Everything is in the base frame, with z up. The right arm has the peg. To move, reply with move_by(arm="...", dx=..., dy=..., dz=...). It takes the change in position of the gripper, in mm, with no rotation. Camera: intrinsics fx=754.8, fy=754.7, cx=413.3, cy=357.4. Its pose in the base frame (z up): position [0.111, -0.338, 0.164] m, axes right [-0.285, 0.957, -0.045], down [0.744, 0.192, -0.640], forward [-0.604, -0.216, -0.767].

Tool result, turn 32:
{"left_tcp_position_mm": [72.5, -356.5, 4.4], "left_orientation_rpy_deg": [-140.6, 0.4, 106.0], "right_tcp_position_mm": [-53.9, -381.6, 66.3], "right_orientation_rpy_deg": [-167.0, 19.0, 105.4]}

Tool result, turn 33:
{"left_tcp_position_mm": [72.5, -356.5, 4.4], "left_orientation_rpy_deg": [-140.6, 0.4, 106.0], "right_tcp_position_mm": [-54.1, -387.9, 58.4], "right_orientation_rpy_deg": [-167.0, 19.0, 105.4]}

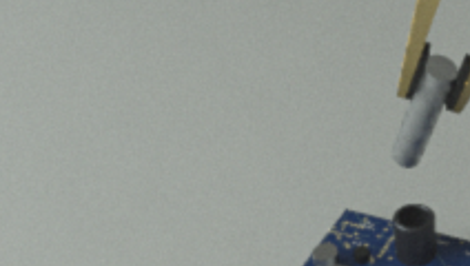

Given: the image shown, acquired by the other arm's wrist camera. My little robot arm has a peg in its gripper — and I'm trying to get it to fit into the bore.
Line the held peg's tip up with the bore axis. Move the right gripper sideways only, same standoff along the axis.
move_by(arm="right", dx=4.8, dy=3.0, dz=0.0)

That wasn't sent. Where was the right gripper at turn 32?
[-53.9, -381.6, 66.3]
